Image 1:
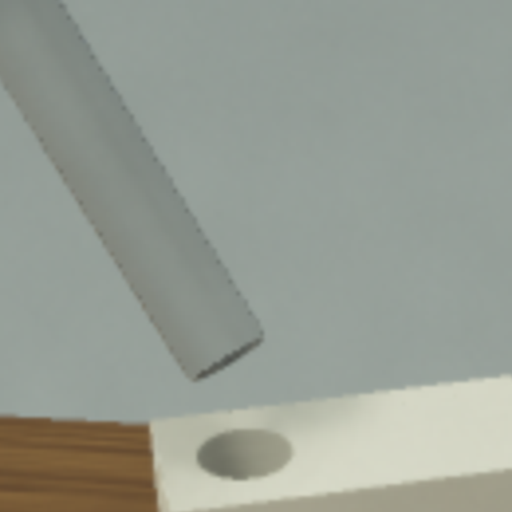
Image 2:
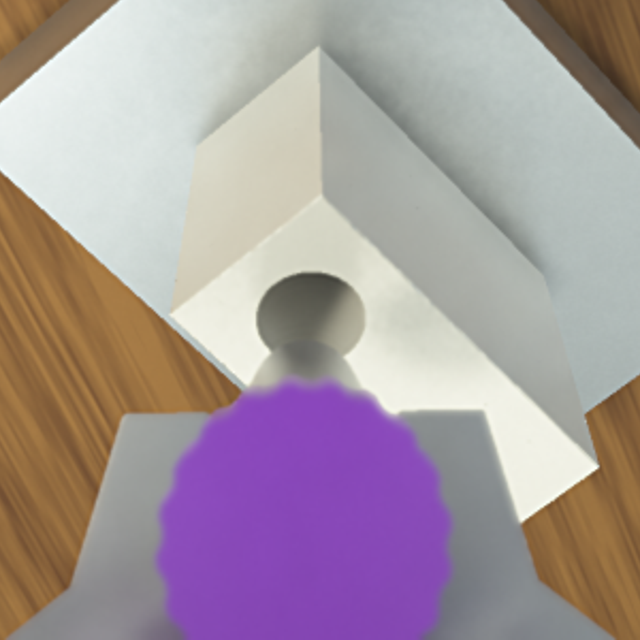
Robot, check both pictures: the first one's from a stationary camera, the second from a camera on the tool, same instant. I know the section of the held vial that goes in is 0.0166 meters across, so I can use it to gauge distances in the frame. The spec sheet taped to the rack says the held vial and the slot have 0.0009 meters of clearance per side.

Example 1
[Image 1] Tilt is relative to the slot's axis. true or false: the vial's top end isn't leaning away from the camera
false
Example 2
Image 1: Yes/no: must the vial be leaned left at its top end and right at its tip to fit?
no
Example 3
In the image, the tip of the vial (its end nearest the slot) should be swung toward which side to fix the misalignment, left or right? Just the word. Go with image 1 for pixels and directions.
left
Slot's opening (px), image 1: (245, 453)
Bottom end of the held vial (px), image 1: (228, 359)
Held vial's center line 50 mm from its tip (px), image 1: (81, 121)
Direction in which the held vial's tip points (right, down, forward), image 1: [0.50, 0.83, 0.24]
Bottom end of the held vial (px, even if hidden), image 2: (304, 397)
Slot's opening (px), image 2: (311, 319)
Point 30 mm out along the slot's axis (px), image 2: (311, 449)
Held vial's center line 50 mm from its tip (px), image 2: (304, 436)
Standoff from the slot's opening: 20.6 mm
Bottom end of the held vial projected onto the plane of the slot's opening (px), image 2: (305, 313)
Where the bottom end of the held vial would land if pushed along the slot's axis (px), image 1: (236, 454)
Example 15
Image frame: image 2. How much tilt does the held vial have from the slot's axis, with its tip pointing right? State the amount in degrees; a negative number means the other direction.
-0.1
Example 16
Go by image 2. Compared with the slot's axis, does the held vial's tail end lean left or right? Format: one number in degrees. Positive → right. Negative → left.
0.1
